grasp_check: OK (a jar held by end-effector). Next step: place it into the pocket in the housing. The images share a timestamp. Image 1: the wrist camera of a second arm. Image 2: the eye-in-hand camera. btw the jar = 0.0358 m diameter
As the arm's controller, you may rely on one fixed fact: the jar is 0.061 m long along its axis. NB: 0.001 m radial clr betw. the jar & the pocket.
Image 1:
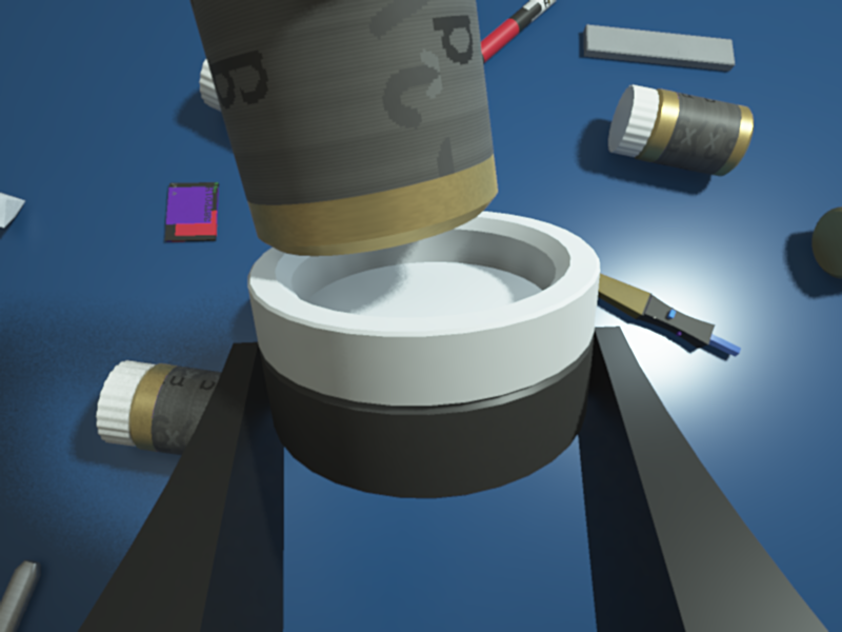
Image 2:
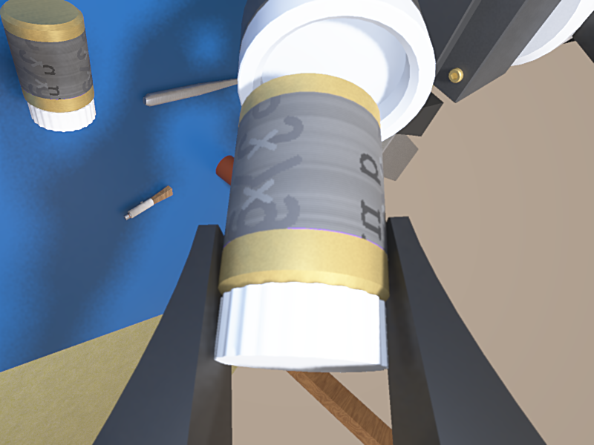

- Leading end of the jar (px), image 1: (380, 221)
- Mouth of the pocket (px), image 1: (421, 254)
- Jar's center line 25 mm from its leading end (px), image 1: (343, 39)
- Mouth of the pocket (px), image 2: (335, 92)
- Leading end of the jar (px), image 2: (309, 118)
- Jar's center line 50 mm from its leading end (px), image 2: (302, 310)
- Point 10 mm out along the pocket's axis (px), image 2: (338, 121)
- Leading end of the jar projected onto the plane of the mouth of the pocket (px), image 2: (309, 107)
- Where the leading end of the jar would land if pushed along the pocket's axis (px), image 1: (381, 244)

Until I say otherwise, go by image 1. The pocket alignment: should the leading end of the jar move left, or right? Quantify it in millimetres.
Right, 5.9 mm

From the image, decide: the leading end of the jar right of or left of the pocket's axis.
Left

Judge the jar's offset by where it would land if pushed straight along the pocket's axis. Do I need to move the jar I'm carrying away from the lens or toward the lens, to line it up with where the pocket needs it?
I need to move it toward the lens.

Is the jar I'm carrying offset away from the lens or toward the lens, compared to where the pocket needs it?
It's offset away from the lens.

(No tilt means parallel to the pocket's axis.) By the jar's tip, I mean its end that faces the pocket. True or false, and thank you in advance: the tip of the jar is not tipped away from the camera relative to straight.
True

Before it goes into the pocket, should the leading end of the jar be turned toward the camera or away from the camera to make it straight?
away

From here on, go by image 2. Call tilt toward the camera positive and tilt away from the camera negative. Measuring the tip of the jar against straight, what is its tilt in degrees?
+6°

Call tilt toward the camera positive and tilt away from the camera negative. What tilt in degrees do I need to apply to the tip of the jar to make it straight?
-6°

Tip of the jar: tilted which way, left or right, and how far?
5° to the right
